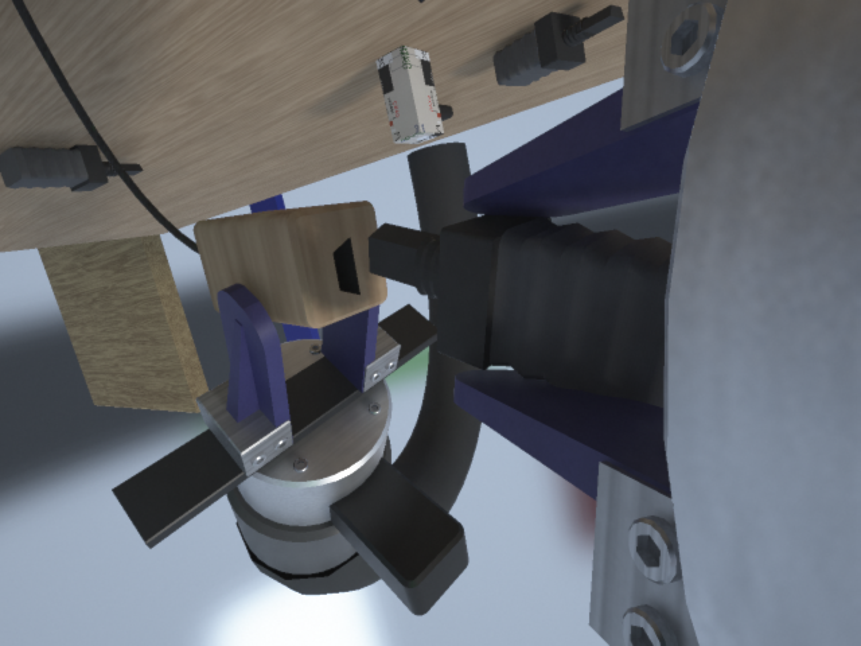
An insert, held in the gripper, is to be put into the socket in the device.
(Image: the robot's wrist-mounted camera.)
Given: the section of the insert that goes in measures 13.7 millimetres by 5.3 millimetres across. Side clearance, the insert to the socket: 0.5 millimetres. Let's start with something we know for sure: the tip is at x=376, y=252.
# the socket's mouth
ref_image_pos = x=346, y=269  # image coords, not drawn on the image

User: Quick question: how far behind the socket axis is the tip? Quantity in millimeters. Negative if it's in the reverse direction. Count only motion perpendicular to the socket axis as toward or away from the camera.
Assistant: 1.8
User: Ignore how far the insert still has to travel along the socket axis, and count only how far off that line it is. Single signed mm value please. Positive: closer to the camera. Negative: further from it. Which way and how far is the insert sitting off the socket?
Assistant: -1.8
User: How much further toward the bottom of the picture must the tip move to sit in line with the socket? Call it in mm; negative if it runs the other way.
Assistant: 4.2
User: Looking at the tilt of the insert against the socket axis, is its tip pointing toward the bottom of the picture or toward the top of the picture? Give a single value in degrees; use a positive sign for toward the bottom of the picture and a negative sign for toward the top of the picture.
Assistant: -12
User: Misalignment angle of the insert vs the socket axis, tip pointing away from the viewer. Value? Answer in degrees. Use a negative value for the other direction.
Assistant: -3
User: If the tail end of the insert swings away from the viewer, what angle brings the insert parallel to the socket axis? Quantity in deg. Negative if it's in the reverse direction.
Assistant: -3
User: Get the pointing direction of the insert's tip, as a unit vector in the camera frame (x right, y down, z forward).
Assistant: [-0.80, -0.27, 0.53]
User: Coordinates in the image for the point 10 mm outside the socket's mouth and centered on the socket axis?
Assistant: x=373, y=270
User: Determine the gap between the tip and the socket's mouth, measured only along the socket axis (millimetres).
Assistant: 9.0 mm
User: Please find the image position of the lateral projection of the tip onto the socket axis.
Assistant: x=371, y=269
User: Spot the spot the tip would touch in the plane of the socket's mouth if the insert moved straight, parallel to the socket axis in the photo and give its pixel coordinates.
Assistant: x=351, y=252
